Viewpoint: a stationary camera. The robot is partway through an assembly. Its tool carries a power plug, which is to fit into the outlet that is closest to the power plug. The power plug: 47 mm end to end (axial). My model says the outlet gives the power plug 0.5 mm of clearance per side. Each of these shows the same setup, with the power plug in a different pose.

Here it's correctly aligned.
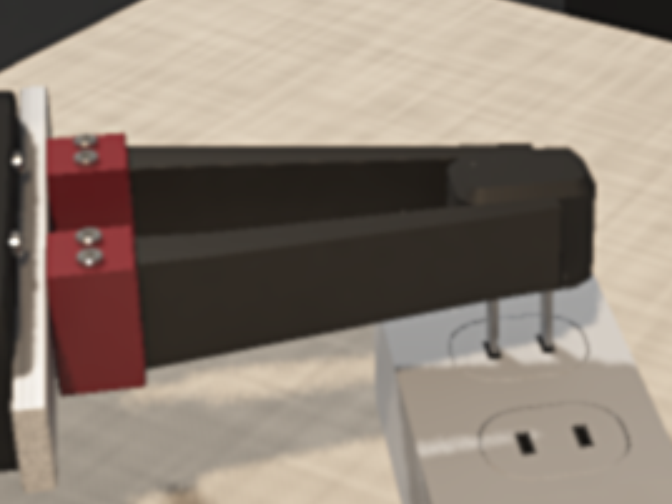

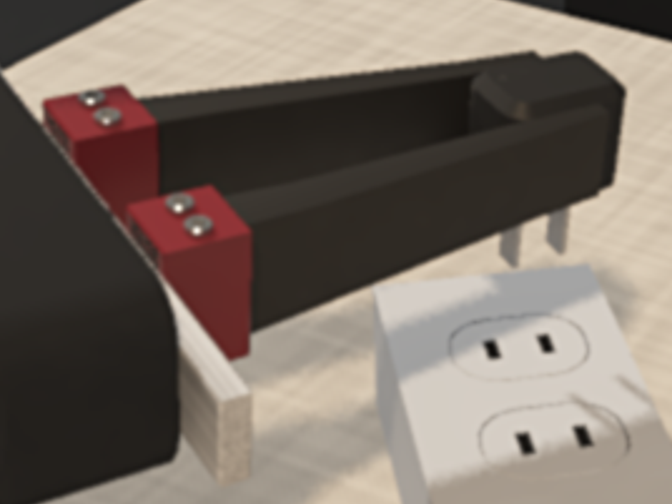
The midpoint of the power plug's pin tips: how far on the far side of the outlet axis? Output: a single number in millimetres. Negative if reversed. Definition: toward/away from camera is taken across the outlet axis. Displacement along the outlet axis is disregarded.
3

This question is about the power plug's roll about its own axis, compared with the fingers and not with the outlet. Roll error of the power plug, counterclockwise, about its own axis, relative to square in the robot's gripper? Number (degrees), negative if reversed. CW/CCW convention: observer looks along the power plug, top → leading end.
0

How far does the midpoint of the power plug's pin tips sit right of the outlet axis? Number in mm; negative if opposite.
3

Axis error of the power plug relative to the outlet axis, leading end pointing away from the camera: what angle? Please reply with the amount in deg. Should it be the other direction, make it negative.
3
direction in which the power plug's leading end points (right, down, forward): [-0.13, 0.85, 0.51]

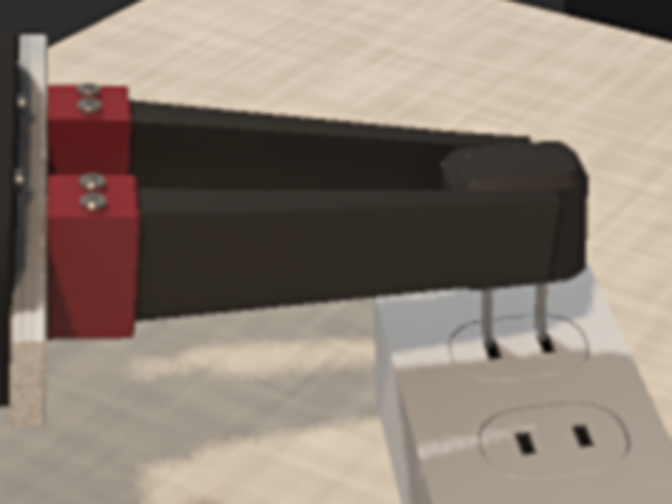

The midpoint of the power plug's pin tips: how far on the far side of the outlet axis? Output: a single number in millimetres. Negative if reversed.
3

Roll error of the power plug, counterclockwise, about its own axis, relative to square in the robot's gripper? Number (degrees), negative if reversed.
0

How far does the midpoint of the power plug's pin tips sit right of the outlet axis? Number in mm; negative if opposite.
-1

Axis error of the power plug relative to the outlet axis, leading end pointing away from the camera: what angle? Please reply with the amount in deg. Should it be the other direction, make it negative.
-1
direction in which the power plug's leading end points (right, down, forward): [-0.05, 0.89, 0.46]

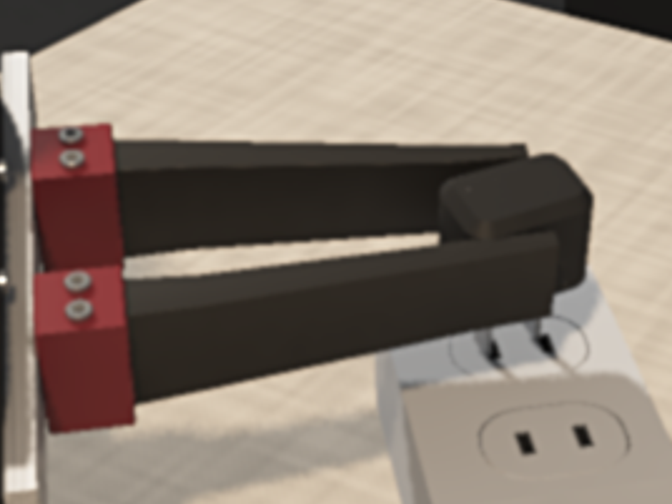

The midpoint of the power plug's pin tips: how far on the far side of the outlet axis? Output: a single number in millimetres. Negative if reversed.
1

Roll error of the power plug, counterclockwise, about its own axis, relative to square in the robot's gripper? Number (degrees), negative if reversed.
16

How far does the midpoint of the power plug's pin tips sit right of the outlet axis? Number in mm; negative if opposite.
-3

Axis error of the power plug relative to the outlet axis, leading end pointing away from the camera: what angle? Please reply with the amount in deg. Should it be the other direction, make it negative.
11
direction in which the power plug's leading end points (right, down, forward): [-0.12, 0.77, 0.63]

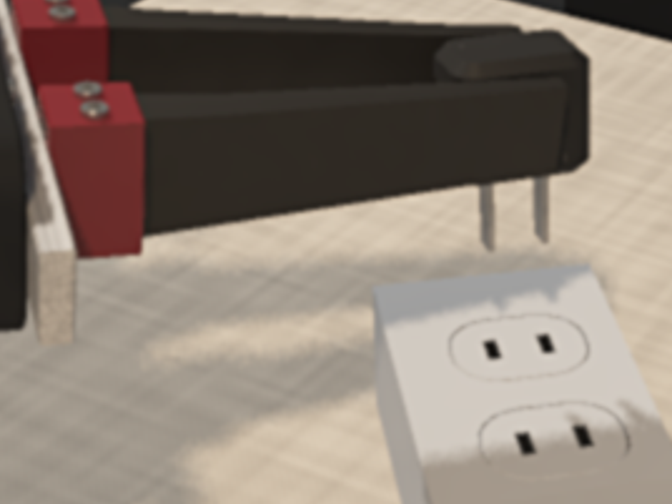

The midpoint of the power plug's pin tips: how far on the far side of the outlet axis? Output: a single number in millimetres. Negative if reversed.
-2

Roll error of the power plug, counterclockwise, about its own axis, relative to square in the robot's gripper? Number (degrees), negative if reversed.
0

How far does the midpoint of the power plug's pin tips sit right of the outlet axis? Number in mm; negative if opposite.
-1

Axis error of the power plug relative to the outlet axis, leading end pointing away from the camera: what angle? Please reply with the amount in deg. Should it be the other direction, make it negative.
-6
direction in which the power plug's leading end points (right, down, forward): [-0.03, 0.92, 0.39]

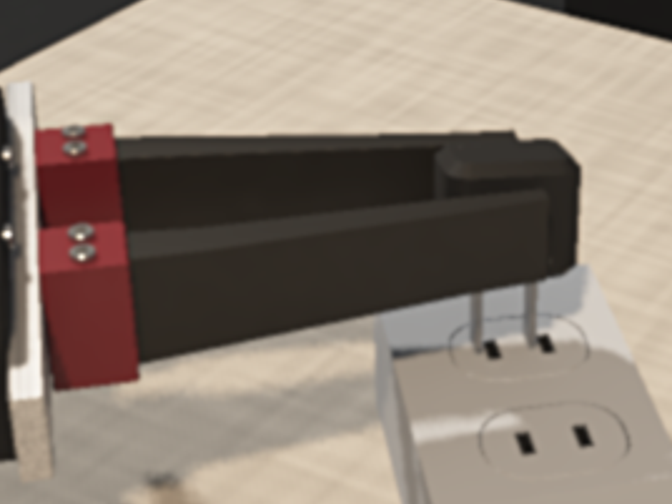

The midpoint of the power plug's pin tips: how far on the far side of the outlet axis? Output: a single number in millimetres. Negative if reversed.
0

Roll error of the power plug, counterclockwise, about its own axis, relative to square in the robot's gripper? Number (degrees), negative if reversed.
0

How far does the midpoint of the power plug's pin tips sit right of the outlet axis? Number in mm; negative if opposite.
-4

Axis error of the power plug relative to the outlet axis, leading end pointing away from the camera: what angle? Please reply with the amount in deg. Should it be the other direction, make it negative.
-10
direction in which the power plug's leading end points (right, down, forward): [-0.06, 0.95, 0.31]

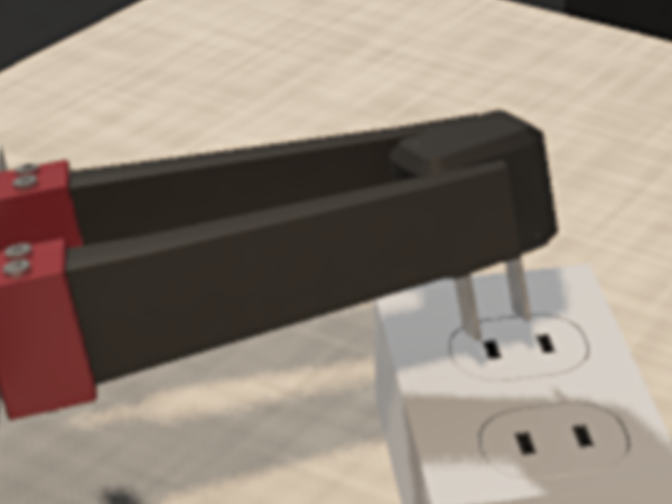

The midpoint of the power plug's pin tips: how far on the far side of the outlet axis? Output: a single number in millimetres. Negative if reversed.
-11

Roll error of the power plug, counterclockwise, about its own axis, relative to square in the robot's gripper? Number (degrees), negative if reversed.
18

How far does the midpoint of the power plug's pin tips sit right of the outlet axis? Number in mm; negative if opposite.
-5

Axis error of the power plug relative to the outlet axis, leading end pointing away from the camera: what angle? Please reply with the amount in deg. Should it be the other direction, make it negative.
-6
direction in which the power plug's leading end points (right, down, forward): [0.11, 0.92, 0.39]

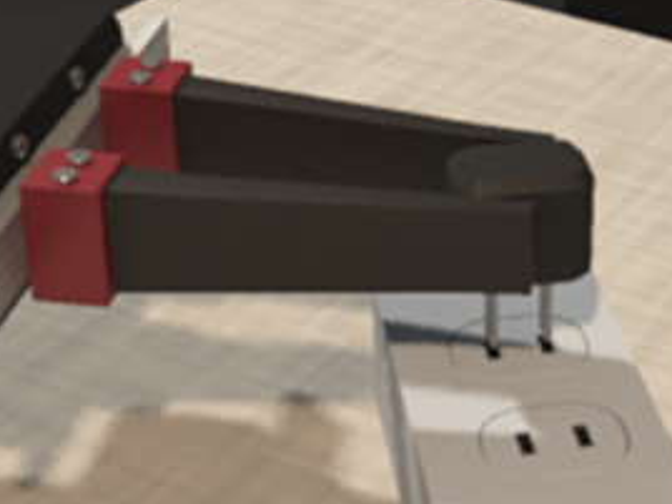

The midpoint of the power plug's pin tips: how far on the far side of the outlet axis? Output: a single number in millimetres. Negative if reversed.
0

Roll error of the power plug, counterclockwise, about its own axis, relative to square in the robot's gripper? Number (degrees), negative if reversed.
21

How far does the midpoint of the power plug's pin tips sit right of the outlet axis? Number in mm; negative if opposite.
0

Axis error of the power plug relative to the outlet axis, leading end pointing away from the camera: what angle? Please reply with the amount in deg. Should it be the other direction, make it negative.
0
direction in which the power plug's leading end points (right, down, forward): [-0.06, 0.88, 0.48]
